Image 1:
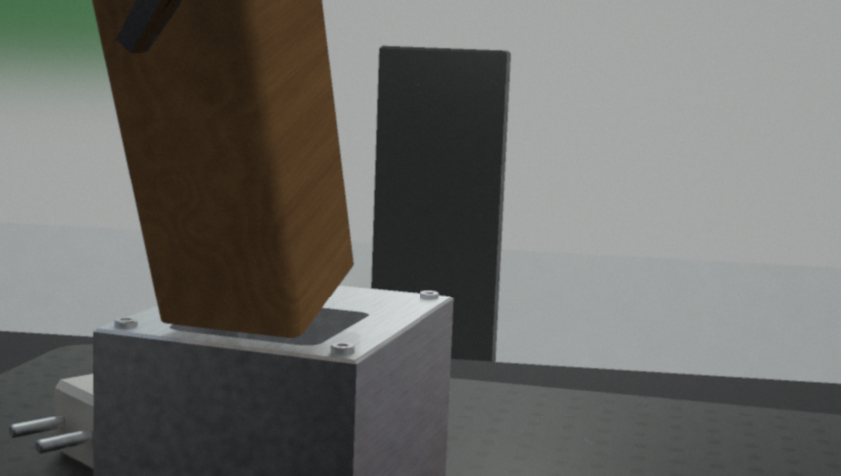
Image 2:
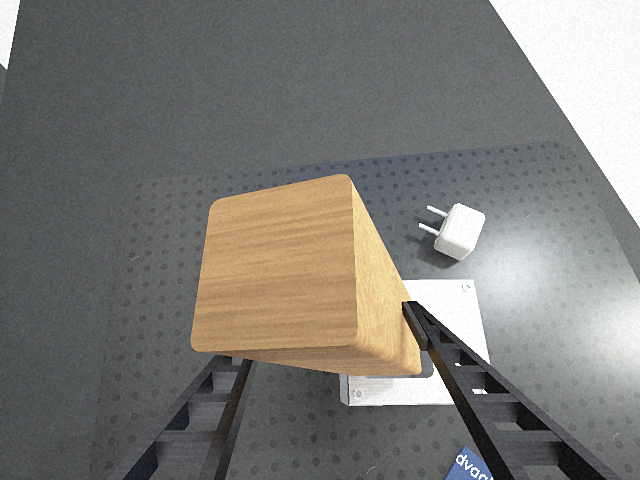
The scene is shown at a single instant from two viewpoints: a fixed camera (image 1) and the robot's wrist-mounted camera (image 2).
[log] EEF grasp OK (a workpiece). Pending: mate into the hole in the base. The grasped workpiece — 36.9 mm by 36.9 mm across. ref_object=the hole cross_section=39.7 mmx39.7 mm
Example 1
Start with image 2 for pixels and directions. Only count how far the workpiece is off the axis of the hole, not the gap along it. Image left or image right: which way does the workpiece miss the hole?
Image left
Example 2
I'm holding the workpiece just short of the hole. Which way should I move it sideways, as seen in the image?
Right.
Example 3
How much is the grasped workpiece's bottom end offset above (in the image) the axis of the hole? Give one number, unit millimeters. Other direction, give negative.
0
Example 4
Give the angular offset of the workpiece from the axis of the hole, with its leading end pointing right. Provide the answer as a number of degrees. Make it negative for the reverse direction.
20.2
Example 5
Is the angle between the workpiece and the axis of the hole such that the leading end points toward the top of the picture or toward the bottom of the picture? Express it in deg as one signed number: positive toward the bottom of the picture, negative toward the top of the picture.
0.3
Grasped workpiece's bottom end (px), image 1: (259, 290)
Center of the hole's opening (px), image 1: (272, 320)
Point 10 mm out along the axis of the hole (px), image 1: (273, 281)
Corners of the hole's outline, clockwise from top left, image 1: (162, 329), (236, 298), (374, 313), (315, 347)
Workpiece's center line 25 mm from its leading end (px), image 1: (244, 198)
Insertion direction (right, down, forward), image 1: [-0.04, 0.99, 0.16]
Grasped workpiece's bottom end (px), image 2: (381, 337)
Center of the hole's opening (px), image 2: (394, 339)
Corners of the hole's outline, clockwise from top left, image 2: (356, 304), (425, 303), (435, 377), (360, 378)
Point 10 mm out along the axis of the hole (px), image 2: (397, 337)
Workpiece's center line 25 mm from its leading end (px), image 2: (371, 330)
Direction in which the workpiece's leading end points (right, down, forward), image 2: [0.34, 0.38, 0.86]
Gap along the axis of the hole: 9 mm
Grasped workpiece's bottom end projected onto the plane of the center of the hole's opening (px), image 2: (379, 340)
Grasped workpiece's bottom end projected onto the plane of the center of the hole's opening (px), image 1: (259, 327)
